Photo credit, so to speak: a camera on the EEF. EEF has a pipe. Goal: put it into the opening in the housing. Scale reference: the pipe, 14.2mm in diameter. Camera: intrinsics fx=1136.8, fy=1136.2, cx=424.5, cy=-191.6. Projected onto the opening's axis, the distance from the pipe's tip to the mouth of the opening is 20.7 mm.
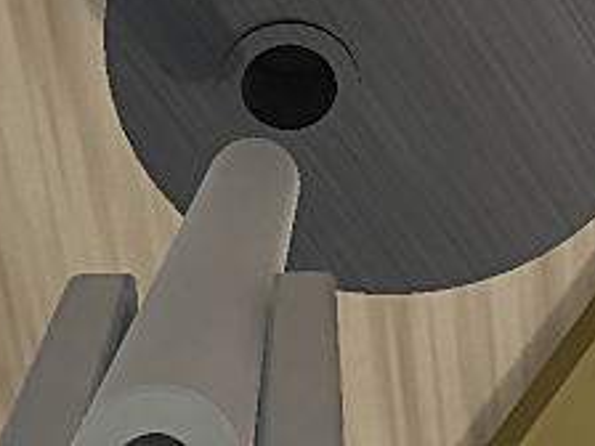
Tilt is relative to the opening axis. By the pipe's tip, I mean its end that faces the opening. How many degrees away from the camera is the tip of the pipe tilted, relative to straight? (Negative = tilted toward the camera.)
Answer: 18°

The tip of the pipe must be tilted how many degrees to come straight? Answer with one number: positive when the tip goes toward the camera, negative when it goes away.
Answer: +18°
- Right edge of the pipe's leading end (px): (299, 189)

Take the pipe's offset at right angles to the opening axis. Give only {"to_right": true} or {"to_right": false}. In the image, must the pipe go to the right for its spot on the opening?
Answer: {"to_right": true}
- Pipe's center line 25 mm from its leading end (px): (235, 236)

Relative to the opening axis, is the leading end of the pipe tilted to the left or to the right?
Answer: Right

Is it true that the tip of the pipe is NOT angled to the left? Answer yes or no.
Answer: yes
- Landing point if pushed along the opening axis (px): (263, 113)
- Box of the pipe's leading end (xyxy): [206, 137, 299, 230]

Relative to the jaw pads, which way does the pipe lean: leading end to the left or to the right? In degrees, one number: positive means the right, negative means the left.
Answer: 0

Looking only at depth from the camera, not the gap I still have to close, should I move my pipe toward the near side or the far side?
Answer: Toward the near side.
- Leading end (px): (253, 184)
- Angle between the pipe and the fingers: 25°
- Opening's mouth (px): (289, 87)
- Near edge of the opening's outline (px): (295, 44)
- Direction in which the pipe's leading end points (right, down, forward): [-0.06, 0.05, 1.00]
